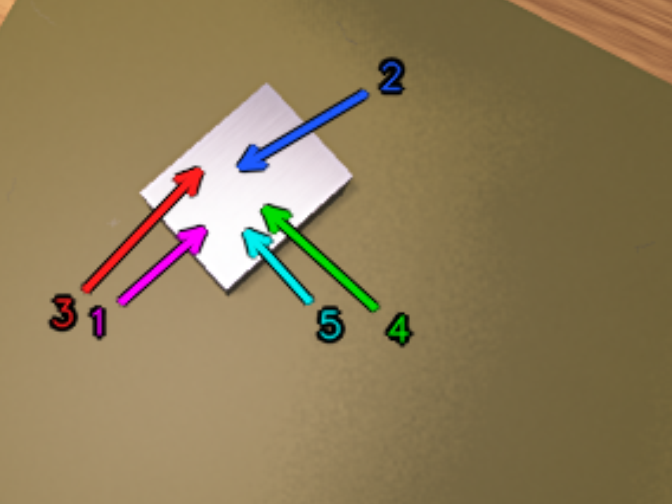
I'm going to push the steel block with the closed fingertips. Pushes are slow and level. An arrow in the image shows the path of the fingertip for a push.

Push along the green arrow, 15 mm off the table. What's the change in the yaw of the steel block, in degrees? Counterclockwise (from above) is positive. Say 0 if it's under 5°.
0
